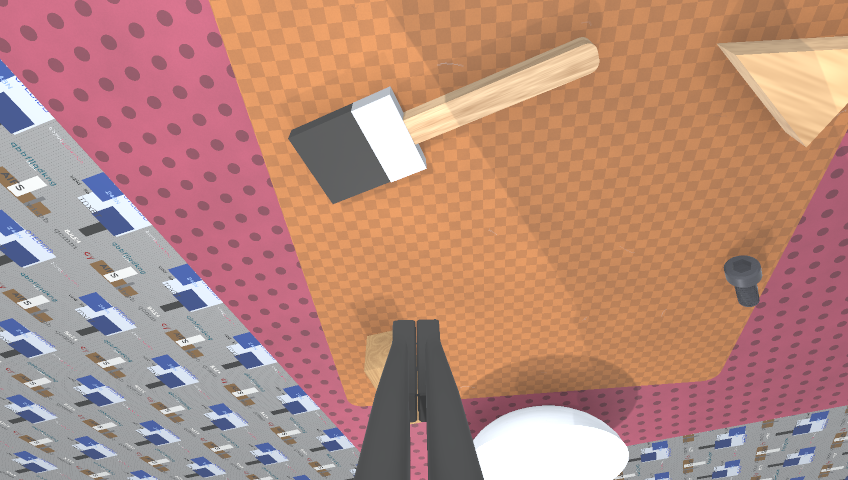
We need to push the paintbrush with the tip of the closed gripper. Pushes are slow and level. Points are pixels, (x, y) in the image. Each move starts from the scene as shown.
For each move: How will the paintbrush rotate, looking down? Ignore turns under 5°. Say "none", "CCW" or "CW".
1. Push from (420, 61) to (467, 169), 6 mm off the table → CW
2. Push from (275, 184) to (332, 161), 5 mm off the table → none
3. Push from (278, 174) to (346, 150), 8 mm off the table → none
